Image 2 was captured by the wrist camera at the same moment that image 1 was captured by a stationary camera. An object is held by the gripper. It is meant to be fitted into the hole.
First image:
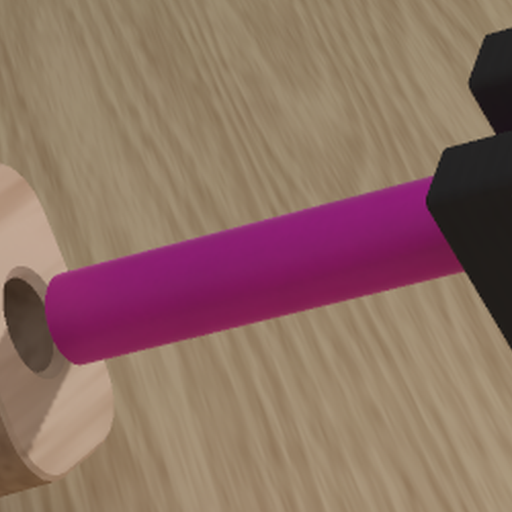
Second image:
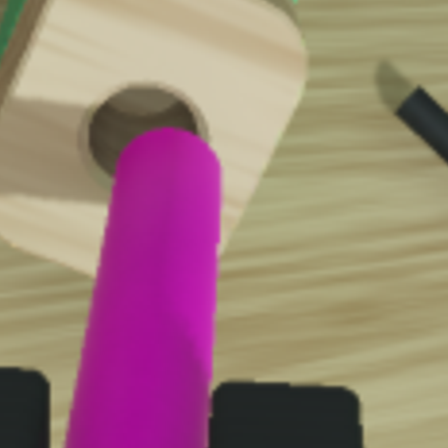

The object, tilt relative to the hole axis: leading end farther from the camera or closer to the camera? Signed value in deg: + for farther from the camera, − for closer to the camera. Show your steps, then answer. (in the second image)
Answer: If it were straight, the object would be seen about 26° from end-on
It's seen about 26° from end-on
Its rear end leans 26 - 26 = 0°
Answer: 0
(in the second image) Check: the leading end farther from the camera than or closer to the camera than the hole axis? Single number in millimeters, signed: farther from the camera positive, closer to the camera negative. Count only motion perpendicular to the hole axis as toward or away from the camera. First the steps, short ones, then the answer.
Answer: The second image: leading end at (169, 177), hole at (143, 141)
The first image: leading end at (71, 319), hole at (34, 322)
Let g be the gap along the axis, d the offset away from the second image's camera, and s the offset to the right in the second image
s ≈ 2.2 mm
In the second image it looks 3.4 mm out along the axis: 0.42 g + 0.91 d - 0.02 s = 3.4
In the first image it looks 3.9 mm out along the axis: 0.88 g + 0.28 d + 0.39 s = 3.9
Solving: g = 2.6 mm, d = 2.6 mm
Answer: 2.6
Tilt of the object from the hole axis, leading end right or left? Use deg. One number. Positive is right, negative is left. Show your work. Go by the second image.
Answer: Leading end at (169, 177)
30 mm back along its center line: (148, 344)
If it were straight, that would be at (179, 344)
The difference has a component of 31.1 px left
At about 12.9 px/mm, that's 31.1 / 12.9 = 2.4 mm
Its rear end leans asin(2.4 / 30) = 5° that way, so its leading end points right
Answer: 5
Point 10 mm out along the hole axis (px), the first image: (114, 297)
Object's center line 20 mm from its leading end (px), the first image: (229, 279)
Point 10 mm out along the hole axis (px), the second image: (145, 188)
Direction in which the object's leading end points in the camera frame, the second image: [-0.01, -0.46, 0.89]
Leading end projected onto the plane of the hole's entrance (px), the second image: (168, 165)
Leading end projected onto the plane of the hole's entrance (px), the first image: (51, 325)
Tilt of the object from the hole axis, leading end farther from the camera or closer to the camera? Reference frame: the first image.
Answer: Farther
